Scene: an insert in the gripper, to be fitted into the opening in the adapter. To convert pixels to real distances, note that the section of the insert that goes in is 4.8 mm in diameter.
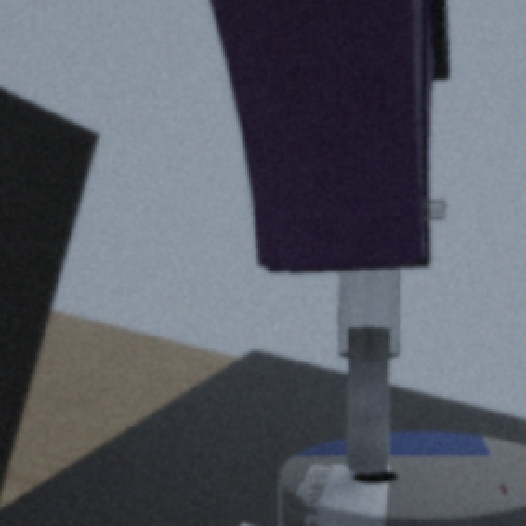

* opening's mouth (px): (375, 476)
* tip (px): (367, 467)
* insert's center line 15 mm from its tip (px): (369, 330)
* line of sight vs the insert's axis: 73°
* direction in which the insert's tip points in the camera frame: [-0.01, 1.00, -0.05]
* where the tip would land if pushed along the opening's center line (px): (367, 475)
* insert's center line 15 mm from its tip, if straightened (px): (366, 330)
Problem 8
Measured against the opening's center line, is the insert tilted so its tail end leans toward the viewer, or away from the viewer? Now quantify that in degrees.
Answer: 1° toward
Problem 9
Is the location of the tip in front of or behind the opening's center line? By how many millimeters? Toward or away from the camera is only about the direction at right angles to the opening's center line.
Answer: 1 mm behind
